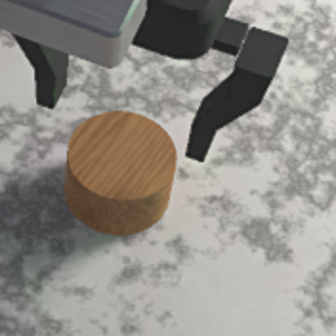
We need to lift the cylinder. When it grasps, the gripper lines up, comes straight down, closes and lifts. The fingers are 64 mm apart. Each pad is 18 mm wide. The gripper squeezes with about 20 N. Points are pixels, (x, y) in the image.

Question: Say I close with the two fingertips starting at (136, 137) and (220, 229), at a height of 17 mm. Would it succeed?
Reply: No.
